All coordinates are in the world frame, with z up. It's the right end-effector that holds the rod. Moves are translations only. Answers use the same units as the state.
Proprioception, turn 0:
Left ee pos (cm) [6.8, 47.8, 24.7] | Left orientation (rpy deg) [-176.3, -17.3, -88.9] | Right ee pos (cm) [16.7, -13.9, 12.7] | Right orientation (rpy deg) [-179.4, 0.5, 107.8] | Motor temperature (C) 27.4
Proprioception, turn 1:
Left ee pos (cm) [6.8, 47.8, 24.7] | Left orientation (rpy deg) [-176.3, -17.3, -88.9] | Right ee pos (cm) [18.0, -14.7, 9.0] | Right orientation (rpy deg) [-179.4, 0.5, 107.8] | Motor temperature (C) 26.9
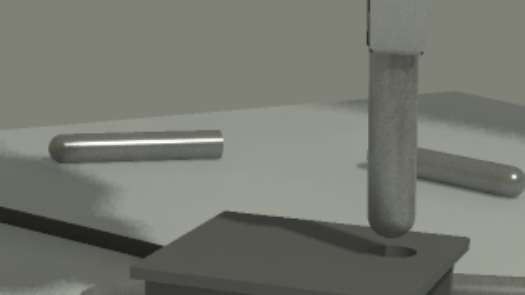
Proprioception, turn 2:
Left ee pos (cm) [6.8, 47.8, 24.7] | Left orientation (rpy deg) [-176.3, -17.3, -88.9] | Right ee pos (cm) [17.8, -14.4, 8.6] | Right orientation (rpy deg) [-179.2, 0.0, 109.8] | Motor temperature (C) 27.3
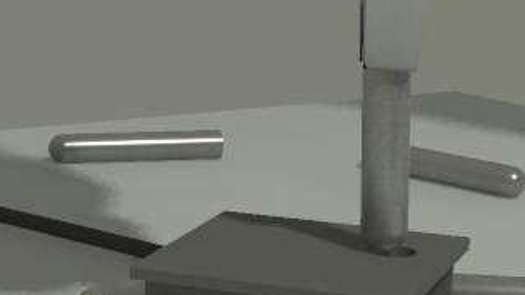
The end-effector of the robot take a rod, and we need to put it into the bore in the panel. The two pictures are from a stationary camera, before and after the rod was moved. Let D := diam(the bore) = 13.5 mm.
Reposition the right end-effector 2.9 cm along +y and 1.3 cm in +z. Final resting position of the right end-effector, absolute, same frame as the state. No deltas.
[17.8, -11.5, 9.9]
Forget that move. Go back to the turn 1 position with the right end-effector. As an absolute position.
[18.0, -14.7, 9.0]
